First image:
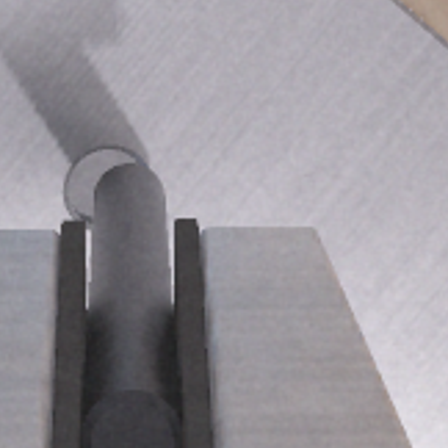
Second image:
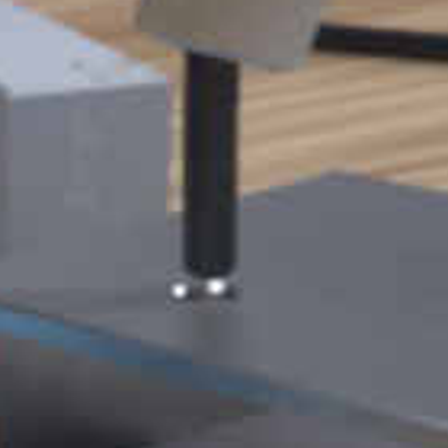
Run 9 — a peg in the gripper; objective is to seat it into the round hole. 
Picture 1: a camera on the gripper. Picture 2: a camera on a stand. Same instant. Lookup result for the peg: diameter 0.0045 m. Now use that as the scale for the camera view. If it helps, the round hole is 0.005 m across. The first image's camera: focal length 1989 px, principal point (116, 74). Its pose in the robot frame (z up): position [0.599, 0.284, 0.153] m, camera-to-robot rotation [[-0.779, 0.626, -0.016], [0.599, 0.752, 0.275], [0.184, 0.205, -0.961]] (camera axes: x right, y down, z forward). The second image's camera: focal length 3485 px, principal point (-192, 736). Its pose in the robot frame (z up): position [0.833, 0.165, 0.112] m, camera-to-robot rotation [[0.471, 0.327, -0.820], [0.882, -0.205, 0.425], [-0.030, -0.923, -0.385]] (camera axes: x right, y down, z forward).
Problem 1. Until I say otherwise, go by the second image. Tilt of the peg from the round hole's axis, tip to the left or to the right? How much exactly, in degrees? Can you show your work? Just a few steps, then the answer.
Tip at (209, 270)
10 mm back along its center line: (210, 157)
If it were straight, that would be at (211, 150)
The difference has a component of 0.4 px to the left
At about 12.44 px/mm, that's 0.4 / 12.44 = 0.0 mm
Its tail end leans asin(0.0 / 10) = 0° that way
=> 0 degrees

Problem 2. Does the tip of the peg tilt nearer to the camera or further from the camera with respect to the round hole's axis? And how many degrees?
11 degrees further

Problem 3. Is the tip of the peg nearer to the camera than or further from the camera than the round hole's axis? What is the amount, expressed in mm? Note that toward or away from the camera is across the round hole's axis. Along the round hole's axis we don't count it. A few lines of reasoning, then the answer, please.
The second image: tip at (209, 270), round hole at (208, 292)
The first image: tip at (129, 196), round hole at (108, 189)
Let g be the gap along the axis, d the offset away from the second image's camera, and s the offset to the right in the second image
s ≈ 0.1 mm
In the second image it looks 1.8 mm out along the axis: 0.96 g + 0.27 d = 1.8
In the first image it looks 0.9 mm across the axis (right is positive): 0.87 d - 0.5 s = 0.9
Solving: g = 1.6 mm, d = 1.1 mm
=> 1.1 mm further
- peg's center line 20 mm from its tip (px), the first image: (130, 300)
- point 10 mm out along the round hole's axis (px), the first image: (139, 234)
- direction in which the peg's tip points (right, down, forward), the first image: [0.00, -0.22, 0.98]
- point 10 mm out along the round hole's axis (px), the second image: (209, 172)
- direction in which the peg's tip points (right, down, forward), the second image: [0.05, 0.83, 0.55]
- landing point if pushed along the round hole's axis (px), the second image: (209, 289)
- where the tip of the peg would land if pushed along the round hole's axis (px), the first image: (124, 189)
